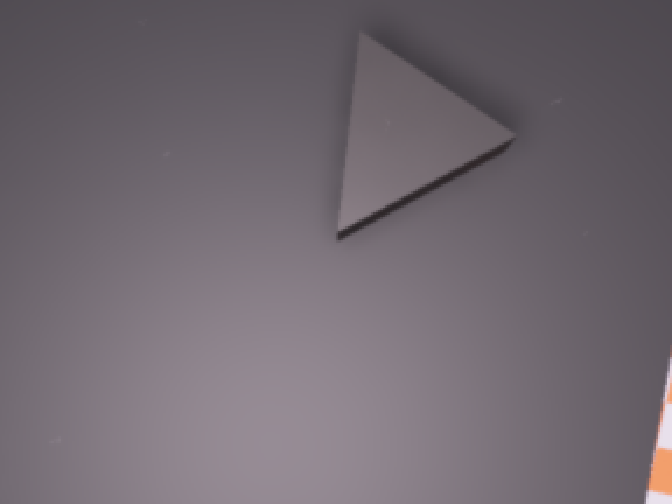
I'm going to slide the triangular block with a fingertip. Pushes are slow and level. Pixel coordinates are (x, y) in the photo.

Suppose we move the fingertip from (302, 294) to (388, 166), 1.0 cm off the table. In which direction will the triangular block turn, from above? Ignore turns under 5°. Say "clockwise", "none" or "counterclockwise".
none

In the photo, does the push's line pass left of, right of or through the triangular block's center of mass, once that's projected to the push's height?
Through it

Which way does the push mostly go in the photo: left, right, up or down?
up
